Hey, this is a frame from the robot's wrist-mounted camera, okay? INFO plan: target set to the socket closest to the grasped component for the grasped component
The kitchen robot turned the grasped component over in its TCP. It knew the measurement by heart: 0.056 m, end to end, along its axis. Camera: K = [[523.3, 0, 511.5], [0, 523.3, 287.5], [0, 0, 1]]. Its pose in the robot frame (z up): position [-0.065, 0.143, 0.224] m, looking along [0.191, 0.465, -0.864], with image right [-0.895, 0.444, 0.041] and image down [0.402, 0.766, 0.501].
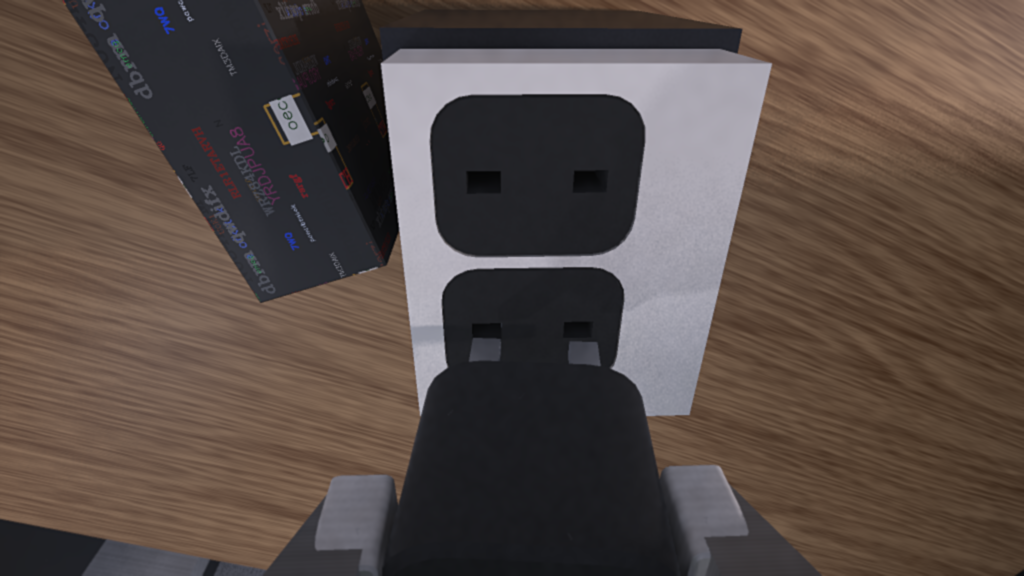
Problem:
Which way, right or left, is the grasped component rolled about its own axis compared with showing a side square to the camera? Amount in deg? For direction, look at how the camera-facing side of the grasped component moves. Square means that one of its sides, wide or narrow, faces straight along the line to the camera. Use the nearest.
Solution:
Right, 0.8°

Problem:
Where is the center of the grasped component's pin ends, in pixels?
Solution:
x=534, y=345

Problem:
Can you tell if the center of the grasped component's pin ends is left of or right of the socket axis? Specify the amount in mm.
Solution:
0.0 mm

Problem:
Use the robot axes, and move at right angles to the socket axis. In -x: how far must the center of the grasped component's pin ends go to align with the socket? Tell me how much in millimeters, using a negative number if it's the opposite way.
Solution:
-0.1

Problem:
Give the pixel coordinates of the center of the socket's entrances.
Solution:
x=532, y=330

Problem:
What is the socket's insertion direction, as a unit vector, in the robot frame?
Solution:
[0.00, 0.00, -1.00]

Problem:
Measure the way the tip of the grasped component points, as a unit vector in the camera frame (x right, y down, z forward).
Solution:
[0.05, -0.56, 0.83]

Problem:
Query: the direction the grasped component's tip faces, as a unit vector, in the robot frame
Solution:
[-0.11, -0.02, -0.99]

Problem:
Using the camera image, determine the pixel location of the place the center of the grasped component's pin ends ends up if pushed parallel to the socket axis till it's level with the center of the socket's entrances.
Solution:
x=532, y=330

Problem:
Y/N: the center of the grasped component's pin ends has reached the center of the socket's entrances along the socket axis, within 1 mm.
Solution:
No

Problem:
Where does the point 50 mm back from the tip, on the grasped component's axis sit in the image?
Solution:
x=530, y=559

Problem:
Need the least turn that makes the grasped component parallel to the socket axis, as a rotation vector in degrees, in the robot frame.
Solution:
[1, -6, 0]

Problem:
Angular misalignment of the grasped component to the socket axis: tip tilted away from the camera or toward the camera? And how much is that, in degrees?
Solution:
Toward, 3.2°

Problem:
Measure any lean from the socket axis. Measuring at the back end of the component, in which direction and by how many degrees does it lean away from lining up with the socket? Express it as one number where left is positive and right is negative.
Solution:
+5.6°

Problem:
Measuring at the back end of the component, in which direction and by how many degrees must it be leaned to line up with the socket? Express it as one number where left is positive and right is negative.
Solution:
-5.6°
